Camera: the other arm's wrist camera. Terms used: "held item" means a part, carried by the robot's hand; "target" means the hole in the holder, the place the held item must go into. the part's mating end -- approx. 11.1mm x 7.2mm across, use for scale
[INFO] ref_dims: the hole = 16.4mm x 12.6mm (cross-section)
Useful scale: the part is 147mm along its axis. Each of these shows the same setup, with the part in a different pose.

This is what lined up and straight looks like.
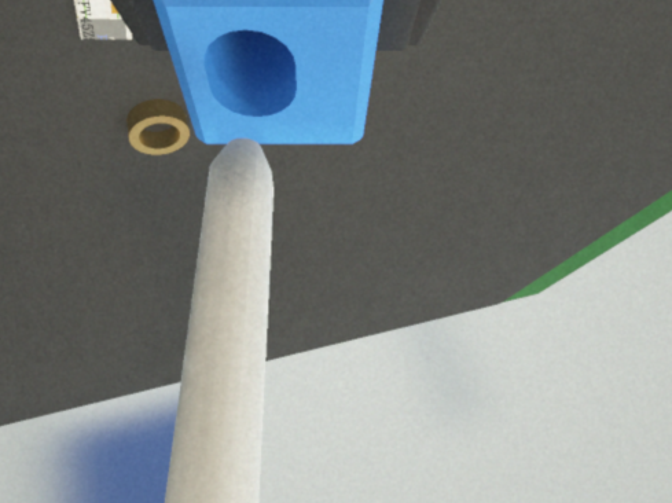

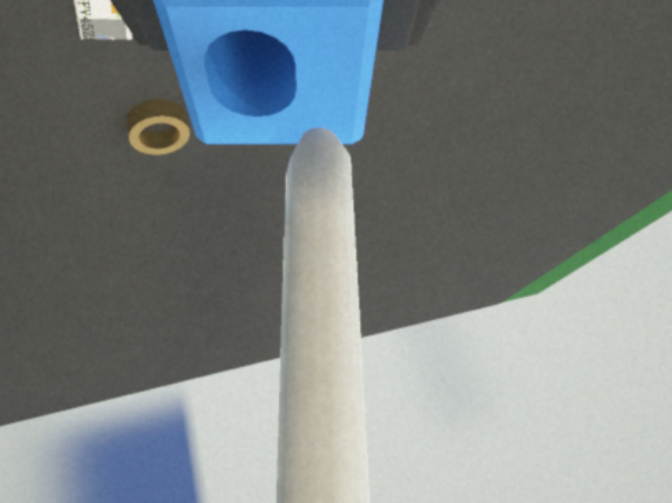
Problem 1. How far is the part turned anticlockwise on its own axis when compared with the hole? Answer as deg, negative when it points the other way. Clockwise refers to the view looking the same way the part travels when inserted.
-10
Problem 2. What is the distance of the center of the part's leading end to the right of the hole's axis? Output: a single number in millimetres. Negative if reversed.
9.0
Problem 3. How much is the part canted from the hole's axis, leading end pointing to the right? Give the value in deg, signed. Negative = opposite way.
0
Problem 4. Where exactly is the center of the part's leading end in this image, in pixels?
(316, 144)
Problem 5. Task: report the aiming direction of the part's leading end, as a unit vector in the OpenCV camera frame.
[0.00, -0.85, 0.53]

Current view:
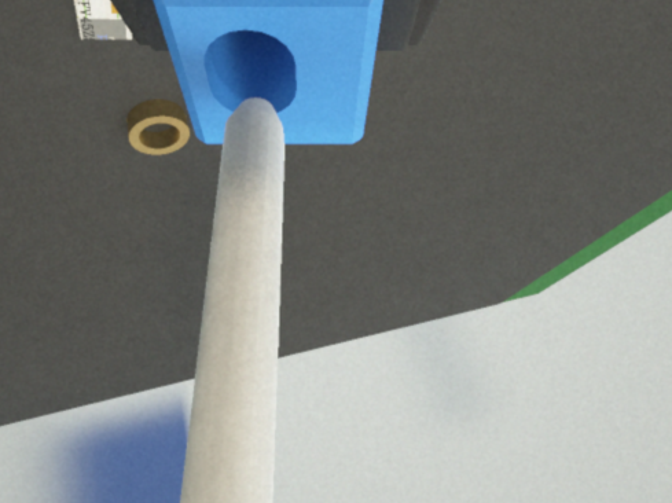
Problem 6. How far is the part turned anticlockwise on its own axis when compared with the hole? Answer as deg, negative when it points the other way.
0
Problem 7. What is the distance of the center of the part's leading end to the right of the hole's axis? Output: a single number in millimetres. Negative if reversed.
1.2
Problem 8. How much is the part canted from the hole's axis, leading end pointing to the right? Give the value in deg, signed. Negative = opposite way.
0
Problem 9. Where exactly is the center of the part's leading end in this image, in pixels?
(257, 115)
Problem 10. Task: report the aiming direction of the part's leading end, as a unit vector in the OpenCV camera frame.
[0.00, -0.85, 0.53]

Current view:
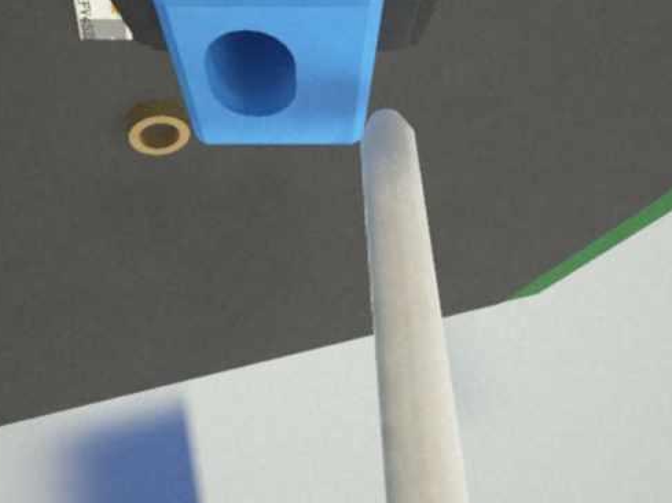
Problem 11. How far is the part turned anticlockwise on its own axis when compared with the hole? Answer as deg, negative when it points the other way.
6
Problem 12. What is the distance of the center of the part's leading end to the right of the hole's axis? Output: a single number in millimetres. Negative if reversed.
18.8
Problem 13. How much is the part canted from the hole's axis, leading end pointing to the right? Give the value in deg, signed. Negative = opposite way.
0
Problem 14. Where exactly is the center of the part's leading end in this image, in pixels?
(384, 124)
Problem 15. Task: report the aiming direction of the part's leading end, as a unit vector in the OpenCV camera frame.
[0.00, -0.85, 0.53]

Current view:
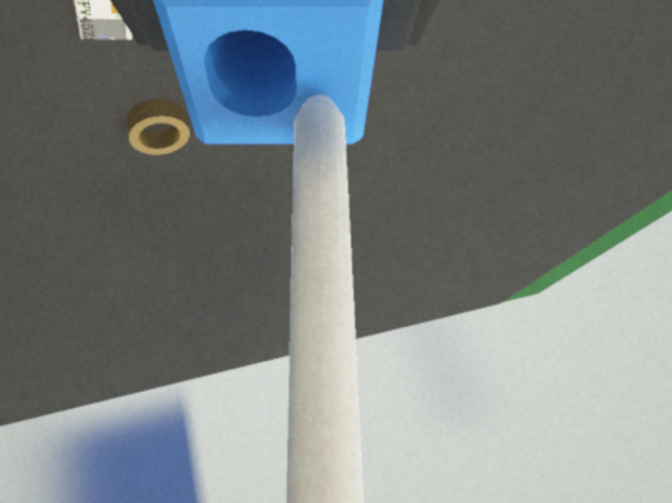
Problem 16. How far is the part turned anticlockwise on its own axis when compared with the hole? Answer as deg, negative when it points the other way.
1
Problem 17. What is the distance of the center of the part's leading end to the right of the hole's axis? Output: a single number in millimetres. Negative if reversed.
10.0
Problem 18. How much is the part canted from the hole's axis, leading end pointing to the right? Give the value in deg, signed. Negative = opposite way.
0
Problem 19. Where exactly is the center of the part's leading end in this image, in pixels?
(318, 110)
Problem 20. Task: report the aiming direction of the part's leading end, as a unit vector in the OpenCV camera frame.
[0.00, -0.85, 0.53]

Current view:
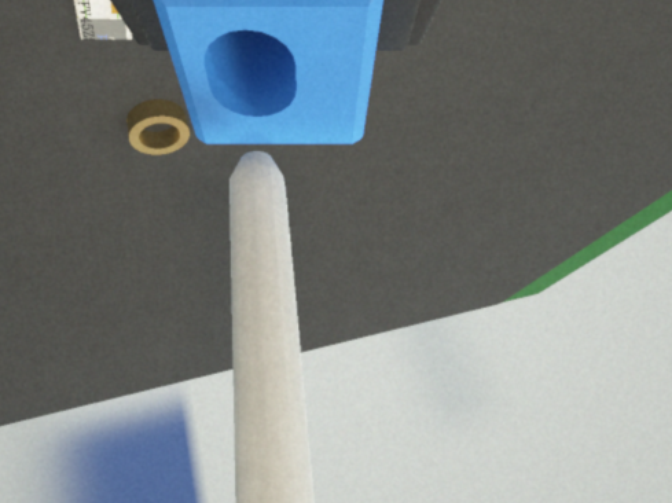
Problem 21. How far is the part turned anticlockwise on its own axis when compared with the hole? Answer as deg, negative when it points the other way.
2
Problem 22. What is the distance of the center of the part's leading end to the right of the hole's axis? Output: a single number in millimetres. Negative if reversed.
1.7
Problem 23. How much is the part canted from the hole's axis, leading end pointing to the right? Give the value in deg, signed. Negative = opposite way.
-6
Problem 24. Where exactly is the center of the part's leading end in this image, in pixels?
(257, 165)
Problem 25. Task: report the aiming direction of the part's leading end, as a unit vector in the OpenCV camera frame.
[-0.10, -0.84, 0.53]

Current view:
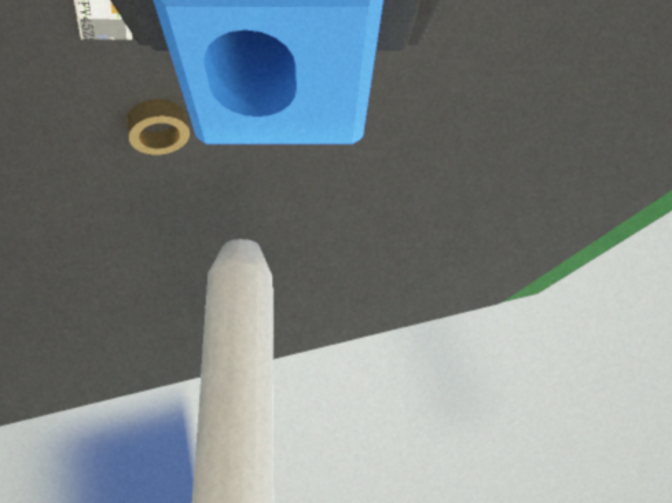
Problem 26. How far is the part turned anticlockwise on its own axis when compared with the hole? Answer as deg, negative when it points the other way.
-2
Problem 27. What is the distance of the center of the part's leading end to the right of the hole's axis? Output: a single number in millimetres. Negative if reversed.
0.7
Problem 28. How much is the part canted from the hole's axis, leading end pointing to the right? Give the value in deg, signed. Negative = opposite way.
-3
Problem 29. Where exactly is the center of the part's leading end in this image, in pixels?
(242, 251)
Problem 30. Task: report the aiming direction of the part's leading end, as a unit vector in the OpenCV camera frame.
[-0.05, -0.85, 0.53]

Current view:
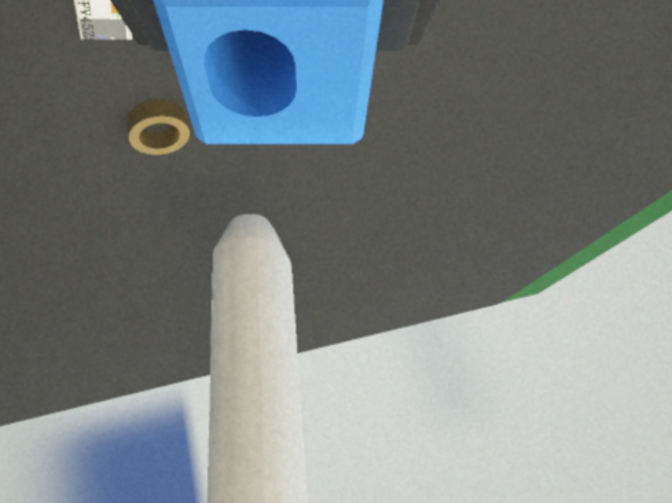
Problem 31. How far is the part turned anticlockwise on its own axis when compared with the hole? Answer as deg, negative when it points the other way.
14
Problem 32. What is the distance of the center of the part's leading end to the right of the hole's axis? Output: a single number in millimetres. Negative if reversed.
1.6
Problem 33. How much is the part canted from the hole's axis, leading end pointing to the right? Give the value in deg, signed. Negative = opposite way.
-5
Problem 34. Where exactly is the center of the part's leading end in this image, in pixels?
(252, 228)
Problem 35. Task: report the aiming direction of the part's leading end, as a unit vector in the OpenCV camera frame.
[-0.08, -0.85, 0.53]
